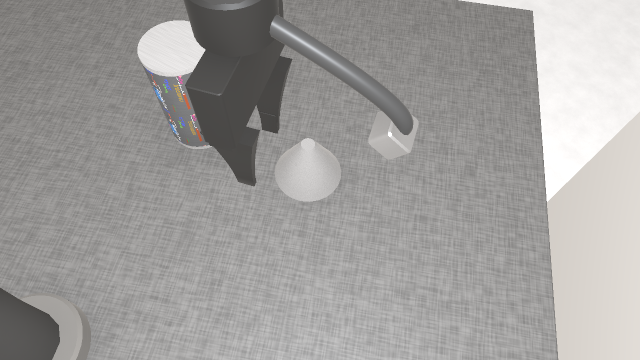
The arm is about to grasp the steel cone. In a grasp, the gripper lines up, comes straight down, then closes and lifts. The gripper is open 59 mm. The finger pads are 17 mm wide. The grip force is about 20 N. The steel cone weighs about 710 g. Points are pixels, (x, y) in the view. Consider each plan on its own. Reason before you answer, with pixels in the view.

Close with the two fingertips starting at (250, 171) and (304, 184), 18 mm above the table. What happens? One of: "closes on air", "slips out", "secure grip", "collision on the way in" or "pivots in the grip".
Way in: a finger hits the steel cone at (307, 170).
Answer: collision on the way in

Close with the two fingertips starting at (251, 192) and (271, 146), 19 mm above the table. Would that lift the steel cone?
Way in: clear.
Between the pads: nothing. They close 9 mm to the side of it.
Answer: No
